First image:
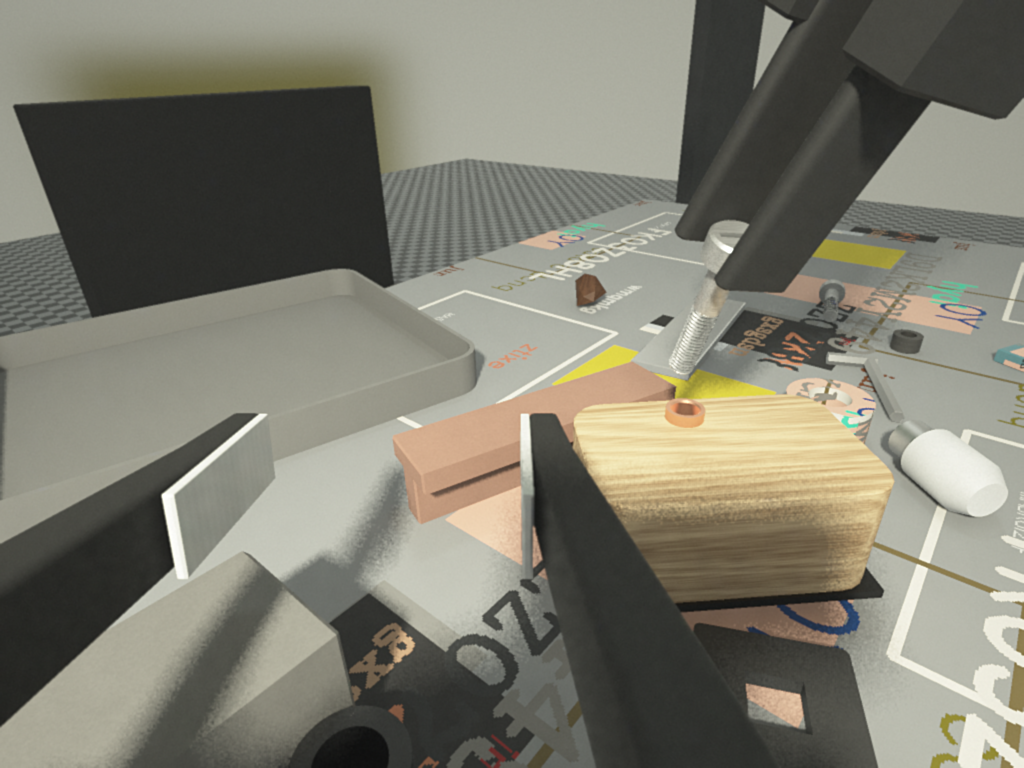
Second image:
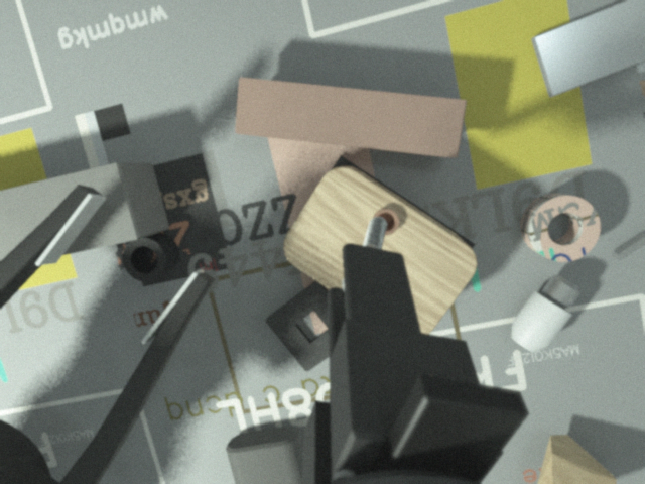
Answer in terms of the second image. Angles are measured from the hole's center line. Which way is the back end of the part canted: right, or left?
It's canted left.
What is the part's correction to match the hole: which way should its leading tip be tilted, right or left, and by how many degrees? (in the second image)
Left, 7 degrees
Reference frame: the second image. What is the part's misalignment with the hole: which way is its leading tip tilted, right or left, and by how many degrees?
Right, 7 degrees
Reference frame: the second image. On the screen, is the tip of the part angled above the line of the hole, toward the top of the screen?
Yes
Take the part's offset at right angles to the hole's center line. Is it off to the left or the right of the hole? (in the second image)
left
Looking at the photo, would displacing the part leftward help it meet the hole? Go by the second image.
No
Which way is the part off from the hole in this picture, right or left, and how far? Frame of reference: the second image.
Left, 3.7 mm
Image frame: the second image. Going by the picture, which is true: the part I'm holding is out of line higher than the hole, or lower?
higher
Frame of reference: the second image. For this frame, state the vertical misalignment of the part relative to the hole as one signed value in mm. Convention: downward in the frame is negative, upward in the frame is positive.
+1.1 mm
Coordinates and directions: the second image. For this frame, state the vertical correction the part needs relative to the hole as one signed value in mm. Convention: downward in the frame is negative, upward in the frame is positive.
-1.1 mm
